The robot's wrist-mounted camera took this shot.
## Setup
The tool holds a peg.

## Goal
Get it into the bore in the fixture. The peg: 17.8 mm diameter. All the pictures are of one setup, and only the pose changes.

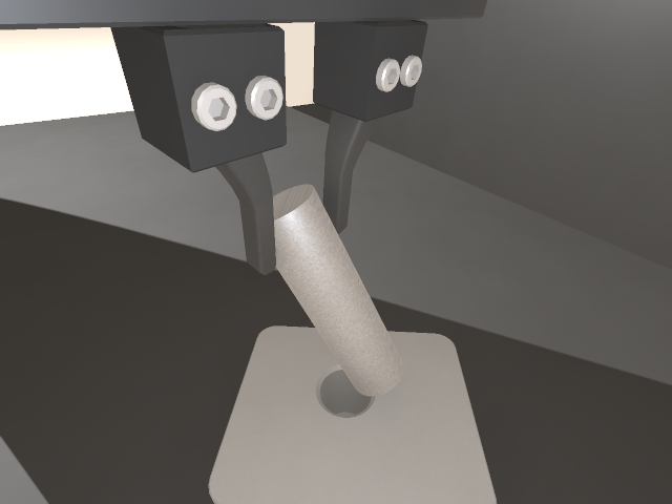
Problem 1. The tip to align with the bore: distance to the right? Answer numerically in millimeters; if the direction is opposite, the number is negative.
-10.1

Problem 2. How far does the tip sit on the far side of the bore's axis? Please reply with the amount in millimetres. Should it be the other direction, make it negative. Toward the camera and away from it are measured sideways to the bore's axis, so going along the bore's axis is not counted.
-0.1

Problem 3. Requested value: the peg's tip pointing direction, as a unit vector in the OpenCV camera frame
[0.41, 0.78, 0.47]

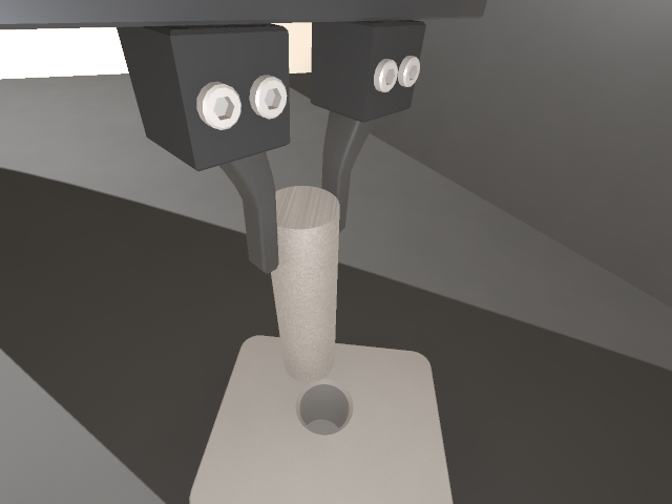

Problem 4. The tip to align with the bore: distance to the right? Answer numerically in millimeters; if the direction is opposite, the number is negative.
6.5

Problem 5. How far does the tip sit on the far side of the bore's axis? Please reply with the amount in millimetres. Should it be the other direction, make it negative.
8.1

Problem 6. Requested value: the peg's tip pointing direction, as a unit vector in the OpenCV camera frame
[-0.02, 0.75, 0.66]

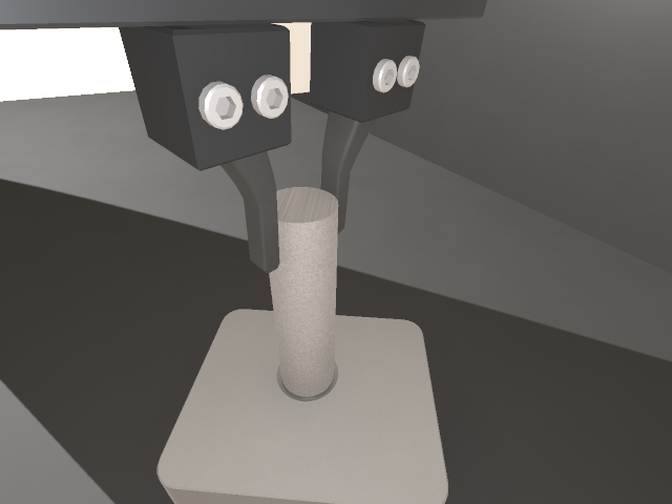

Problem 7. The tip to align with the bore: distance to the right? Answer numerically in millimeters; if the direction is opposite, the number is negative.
-0.1

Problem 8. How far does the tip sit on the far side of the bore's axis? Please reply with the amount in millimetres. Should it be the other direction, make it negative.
-0.1

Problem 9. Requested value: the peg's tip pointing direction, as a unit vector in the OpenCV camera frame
[-0.02, 0.81, 0.58]

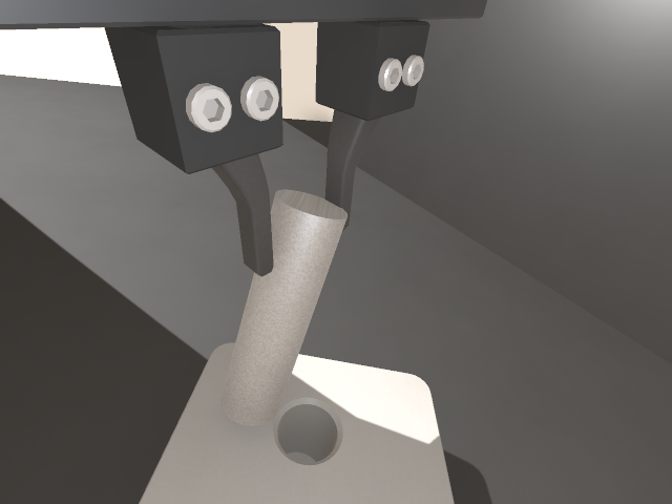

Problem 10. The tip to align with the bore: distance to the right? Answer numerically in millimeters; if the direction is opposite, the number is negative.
18.4

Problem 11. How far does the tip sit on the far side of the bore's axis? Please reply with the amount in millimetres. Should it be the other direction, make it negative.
5.3

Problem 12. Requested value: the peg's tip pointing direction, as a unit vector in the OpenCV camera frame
[-0.31, 0.88, 0.36]

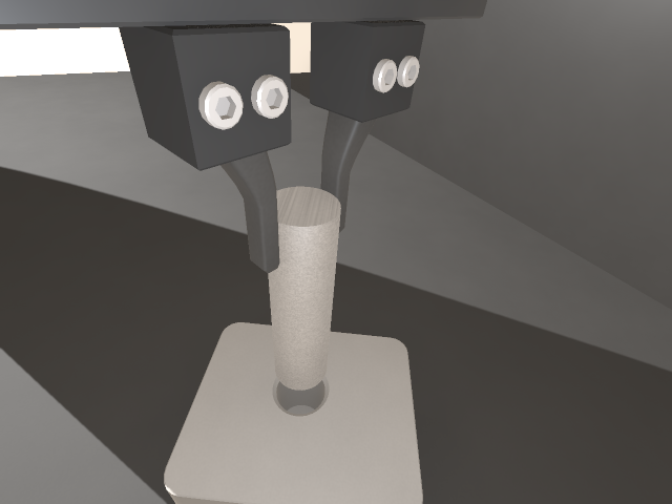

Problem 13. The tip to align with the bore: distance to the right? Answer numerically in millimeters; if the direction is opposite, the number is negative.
0.0

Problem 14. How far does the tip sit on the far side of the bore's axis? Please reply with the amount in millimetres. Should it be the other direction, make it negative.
0.0

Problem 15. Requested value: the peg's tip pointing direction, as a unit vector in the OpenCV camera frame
[-0.07, 0.78, 0.62]

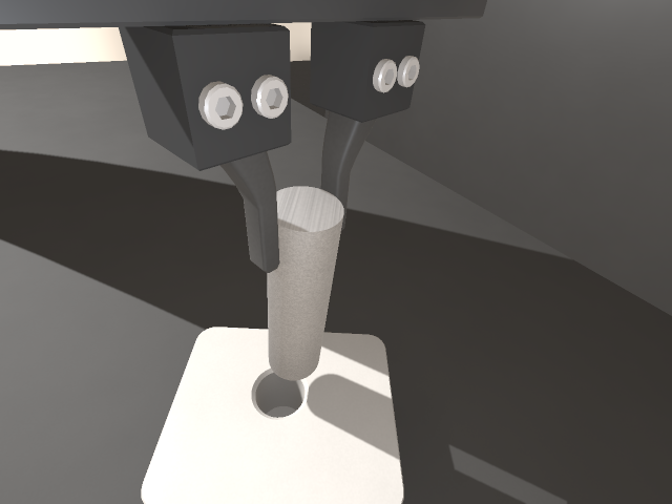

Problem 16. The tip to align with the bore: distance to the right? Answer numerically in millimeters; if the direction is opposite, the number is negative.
-5.1

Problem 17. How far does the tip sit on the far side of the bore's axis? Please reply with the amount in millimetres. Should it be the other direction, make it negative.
4.4

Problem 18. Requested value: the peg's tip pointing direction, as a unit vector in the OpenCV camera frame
[-0.12, 0.73, 0.67]

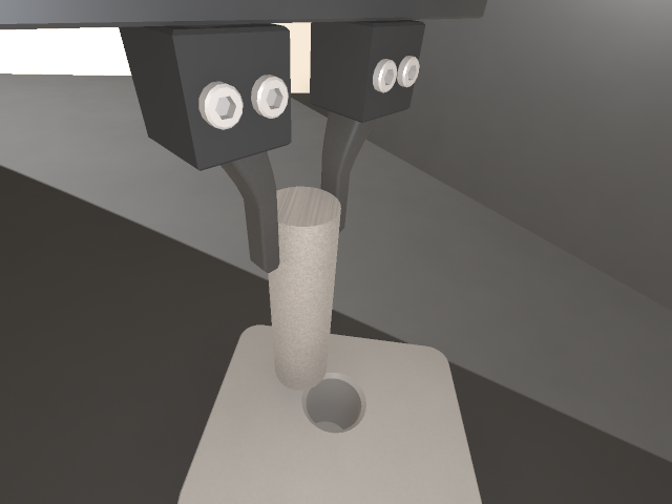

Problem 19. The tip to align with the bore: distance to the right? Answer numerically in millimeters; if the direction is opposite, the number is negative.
12.5

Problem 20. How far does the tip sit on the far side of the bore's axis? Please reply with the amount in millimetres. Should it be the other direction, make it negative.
10.4

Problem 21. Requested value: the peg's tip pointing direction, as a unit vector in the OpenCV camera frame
[-0.07, 0.78, 0.62]

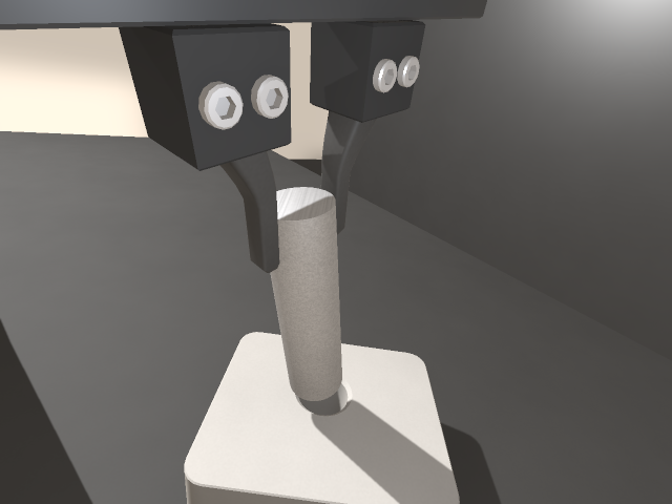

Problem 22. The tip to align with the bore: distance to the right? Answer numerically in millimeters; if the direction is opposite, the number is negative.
3.4

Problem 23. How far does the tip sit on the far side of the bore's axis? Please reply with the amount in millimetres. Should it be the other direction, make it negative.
-5.2

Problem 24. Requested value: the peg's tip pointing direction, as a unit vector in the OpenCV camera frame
[0.03, 0.83, 0.55]
